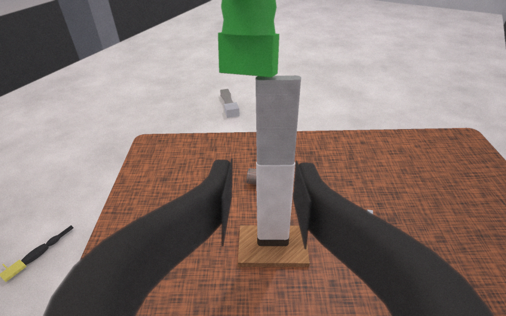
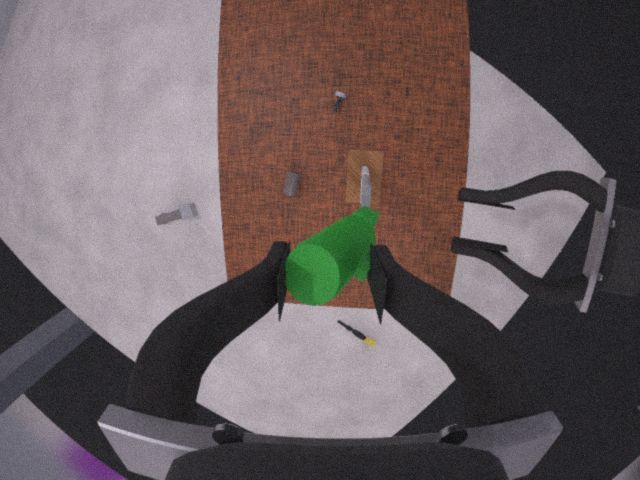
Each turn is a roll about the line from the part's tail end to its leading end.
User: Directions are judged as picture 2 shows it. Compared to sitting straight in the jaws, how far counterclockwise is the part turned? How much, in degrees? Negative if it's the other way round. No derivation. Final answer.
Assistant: -19
